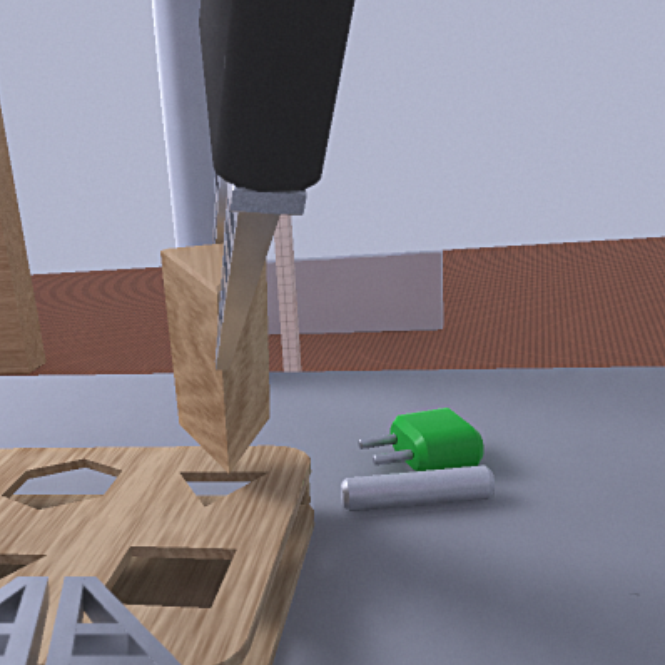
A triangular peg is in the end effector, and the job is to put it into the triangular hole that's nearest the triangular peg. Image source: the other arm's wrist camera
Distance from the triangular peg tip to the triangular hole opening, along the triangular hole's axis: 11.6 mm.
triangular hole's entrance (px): (217, 483)
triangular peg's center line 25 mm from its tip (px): (222, 386)
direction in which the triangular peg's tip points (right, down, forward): [0.11, 0.72, 0.68]
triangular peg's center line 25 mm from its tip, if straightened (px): (219, 375)
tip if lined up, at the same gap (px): (214, 453)
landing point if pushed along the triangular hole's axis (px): (229, 468)

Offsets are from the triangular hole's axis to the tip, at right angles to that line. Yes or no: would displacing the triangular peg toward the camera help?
Yes

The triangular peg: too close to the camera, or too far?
Too far

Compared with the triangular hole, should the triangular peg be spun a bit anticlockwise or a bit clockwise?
clockwise

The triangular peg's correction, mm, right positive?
-5 mm

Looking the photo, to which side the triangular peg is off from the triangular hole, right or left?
Right

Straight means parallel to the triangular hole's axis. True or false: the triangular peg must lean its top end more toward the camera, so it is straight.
False

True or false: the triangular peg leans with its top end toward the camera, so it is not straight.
True
